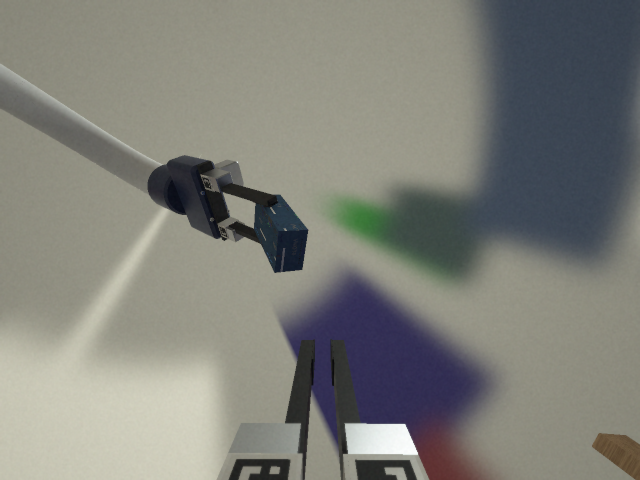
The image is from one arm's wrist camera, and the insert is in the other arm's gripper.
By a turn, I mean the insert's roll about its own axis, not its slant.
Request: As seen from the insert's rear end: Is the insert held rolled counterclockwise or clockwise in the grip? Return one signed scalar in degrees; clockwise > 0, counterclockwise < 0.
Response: -16

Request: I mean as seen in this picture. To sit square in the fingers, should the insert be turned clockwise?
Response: No

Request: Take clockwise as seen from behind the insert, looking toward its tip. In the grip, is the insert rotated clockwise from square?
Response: No

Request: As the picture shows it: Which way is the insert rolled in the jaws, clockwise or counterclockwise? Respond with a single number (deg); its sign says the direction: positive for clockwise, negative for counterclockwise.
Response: +16
